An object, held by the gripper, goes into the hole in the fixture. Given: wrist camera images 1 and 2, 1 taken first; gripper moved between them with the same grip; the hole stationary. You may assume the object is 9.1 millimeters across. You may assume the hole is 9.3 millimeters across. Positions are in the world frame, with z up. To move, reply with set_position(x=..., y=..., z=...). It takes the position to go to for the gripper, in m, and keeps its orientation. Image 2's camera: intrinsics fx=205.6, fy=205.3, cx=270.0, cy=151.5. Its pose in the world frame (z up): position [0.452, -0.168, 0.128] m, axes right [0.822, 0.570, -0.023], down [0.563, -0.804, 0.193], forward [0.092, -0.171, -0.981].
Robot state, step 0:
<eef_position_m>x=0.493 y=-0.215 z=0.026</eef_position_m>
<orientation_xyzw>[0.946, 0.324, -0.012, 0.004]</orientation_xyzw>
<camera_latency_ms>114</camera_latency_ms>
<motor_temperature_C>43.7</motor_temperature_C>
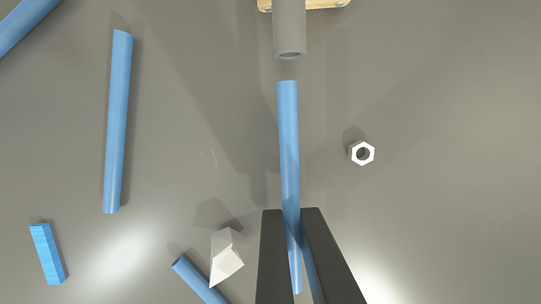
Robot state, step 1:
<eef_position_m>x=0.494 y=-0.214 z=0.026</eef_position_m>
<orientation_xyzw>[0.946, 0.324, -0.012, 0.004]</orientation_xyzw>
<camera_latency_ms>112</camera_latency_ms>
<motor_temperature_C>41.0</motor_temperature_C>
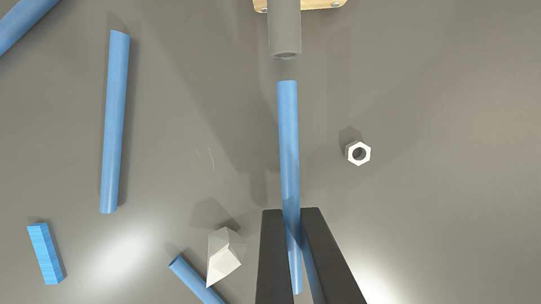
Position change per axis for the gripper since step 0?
x=0.001 y=0.001 z=0.000

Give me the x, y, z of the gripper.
x=0.494 y=-0.214 z=0.026
